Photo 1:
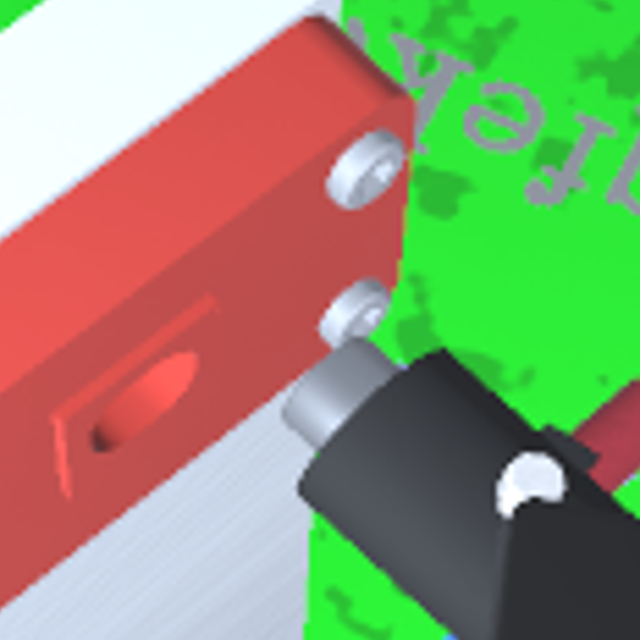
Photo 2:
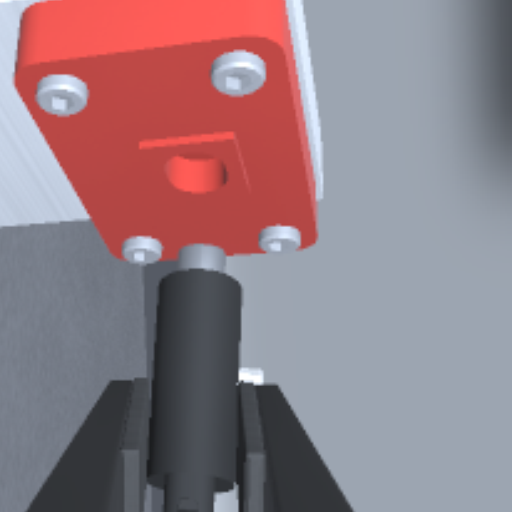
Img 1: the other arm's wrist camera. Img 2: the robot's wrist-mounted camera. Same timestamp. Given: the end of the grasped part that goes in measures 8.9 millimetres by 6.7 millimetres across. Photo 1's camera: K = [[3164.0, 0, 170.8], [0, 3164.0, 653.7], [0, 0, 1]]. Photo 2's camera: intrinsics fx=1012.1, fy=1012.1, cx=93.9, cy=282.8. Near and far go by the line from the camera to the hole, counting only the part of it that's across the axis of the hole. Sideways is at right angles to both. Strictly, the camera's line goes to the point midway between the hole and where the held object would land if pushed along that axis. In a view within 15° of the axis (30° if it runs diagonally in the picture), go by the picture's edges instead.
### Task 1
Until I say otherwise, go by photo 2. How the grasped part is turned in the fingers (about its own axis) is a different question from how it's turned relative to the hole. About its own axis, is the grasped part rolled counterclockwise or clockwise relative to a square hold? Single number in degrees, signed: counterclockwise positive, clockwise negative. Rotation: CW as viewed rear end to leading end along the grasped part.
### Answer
0
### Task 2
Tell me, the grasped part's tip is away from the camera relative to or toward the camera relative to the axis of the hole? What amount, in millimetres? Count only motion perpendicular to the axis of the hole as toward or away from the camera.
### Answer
away, 11.6 mm
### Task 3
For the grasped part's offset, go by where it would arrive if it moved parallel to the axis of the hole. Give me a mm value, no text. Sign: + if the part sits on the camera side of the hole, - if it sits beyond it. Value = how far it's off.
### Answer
-11.6
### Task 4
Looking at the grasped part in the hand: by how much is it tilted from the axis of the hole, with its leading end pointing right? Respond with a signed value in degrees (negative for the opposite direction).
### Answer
2
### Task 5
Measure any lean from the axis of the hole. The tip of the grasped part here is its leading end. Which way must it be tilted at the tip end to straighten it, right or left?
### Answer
left
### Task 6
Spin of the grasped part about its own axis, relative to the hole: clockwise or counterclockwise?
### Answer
clockwise
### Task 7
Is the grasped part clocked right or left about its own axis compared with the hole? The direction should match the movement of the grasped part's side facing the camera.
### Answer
right
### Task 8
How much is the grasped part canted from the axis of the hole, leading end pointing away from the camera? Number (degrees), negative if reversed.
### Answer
-5
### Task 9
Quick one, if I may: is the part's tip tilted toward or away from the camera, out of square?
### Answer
Toward
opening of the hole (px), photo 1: (143, 402)
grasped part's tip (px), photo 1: (322, 377)
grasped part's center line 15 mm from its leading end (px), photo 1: (472, 511)
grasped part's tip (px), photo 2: (201, 255)
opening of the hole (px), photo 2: (196, 173)
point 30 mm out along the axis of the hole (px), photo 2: (192, 386)
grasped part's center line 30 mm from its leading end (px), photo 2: (190, 468)
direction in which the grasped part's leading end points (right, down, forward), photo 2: [0.08, -0.94, 0.34]
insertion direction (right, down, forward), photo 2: [0.06, -0.90, 0.42]
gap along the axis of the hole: 6.4 mm
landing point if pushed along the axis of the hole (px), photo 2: (202, 215)
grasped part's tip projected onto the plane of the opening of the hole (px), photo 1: (264, 318)
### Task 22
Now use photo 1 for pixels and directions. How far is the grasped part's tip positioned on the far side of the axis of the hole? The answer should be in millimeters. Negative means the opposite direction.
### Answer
5.1
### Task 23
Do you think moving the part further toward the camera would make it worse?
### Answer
No
